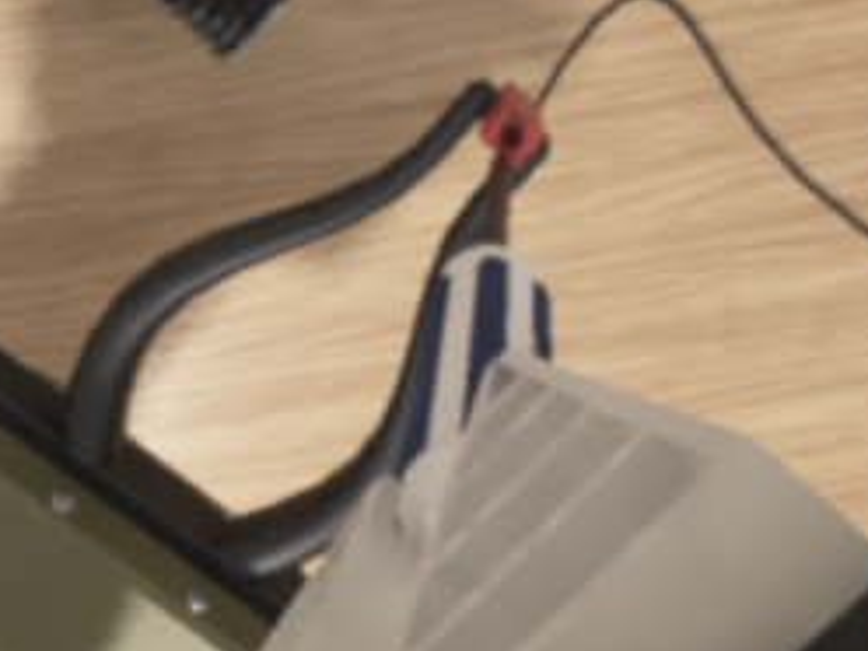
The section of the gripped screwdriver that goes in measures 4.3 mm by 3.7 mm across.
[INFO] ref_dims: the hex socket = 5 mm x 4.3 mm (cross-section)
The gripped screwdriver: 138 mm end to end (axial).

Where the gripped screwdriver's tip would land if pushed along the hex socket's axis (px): (500, 163)

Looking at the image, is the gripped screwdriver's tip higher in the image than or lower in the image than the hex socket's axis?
Lower

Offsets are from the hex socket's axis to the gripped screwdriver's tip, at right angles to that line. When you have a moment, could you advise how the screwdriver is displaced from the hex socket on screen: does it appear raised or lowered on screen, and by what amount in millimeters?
Lowered, 4.8 mm
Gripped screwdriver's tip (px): (500, 163)
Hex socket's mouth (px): (511, 137)
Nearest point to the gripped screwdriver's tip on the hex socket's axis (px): (511, 137)

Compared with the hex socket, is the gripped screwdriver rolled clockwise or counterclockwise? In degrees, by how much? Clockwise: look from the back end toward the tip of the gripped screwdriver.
Hard to tell from this view: somewhere between 11 deg clockwise and 24 deg counterclockwise. A closer look or another angle would help.
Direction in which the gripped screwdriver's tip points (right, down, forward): [0.00, -0.35, 0.94]
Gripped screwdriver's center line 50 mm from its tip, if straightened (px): (494, 246)
